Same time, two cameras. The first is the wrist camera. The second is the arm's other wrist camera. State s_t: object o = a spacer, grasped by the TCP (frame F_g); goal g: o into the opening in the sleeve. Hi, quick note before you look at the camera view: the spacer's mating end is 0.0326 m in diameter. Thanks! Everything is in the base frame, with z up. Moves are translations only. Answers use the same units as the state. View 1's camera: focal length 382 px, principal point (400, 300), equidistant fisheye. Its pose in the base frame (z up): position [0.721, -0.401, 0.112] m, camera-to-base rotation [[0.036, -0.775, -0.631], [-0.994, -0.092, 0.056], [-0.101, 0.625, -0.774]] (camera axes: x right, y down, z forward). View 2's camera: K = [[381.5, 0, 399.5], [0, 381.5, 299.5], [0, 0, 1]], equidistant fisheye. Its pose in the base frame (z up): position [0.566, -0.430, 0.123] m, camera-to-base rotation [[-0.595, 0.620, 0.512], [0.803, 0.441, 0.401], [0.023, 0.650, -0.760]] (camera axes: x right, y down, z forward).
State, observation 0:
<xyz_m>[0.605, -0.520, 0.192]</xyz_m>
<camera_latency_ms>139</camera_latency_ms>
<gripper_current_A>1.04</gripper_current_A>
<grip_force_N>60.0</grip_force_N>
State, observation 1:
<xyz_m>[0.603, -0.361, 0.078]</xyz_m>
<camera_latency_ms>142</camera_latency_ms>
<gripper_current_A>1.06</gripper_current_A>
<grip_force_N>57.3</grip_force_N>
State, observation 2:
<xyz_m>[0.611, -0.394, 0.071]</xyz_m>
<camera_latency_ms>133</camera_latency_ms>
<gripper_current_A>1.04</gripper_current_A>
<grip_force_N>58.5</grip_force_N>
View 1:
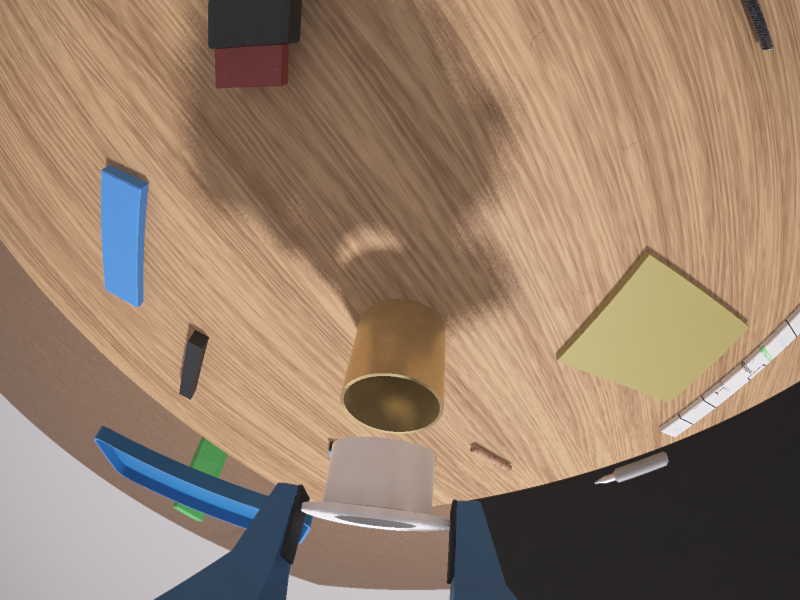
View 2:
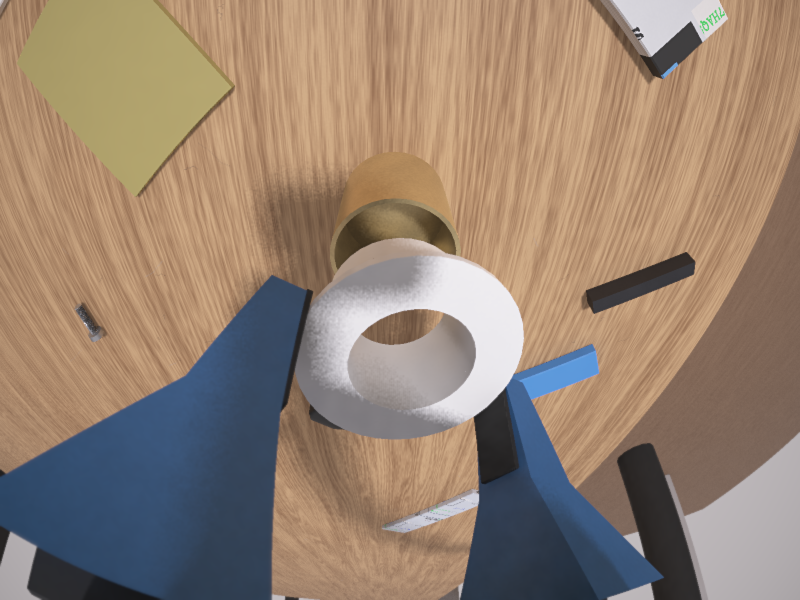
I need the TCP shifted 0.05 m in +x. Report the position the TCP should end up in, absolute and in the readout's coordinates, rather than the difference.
[0.661, -0.394, 0.071]

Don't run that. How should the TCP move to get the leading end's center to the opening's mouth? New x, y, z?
[0.611, -0.394, 0.053]

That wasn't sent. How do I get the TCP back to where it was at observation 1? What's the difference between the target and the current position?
[-0.008, 0.033, 0.007]
